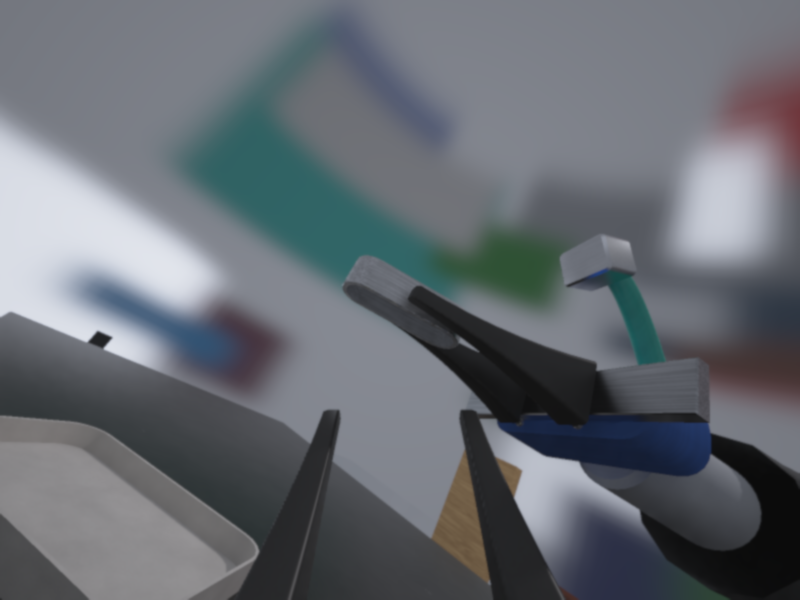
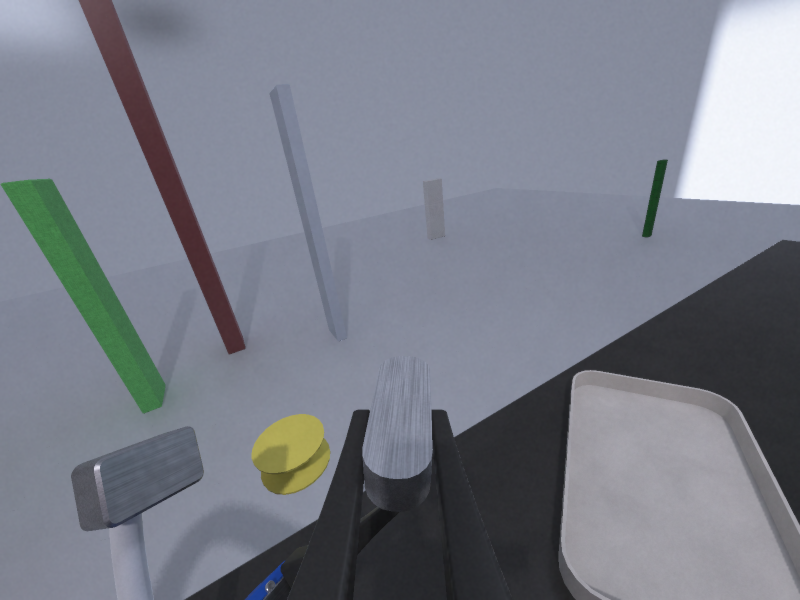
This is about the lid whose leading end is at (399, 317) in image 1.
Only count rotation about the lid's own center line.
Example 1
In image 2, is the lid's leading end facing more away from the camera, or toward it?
Away

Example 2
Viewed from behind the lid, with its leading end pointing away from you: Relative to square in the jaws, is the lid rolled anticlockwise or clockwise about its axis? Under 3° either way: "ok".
Clockwise

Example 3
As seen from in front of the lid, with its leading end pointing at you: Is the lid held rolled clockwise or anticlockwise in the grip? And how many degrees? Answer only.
4° anticlockwise

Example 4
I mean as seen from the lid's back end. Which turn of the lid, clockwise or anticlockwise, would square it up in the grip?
Anticlockwise
